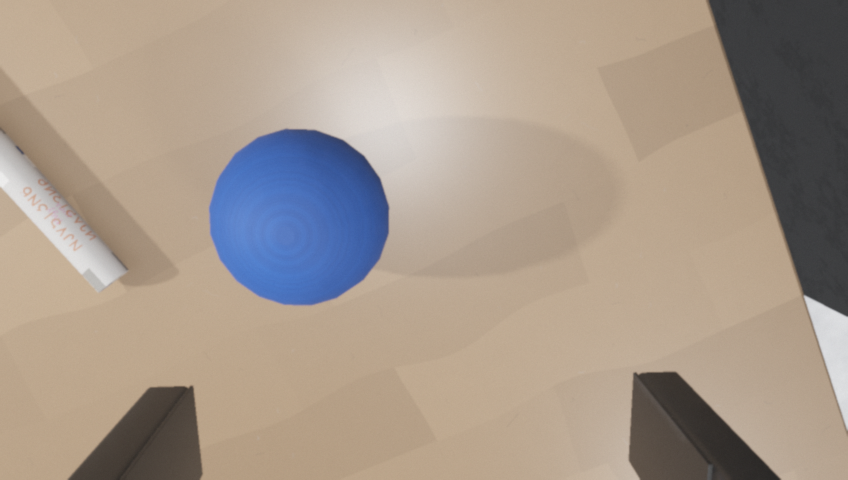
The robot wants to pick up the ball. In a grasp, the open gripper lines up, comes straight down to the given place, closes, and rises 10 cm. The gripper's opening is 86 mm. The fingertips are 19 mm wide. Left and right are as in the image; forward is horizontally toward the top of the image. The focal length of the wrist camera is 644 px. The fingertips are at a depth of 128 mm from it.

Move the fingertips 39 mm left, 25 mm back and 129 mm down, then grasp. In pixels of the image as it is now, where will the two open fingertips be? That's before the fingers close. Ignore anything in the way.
(205, 325) and (420, 319)

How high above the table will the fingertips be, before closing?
46 mm

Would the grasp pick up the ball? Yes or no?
No

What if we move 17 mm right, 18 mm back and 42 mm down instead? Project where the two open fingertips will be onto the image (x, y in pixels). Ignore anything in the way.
(315, 409) and (633, 399)
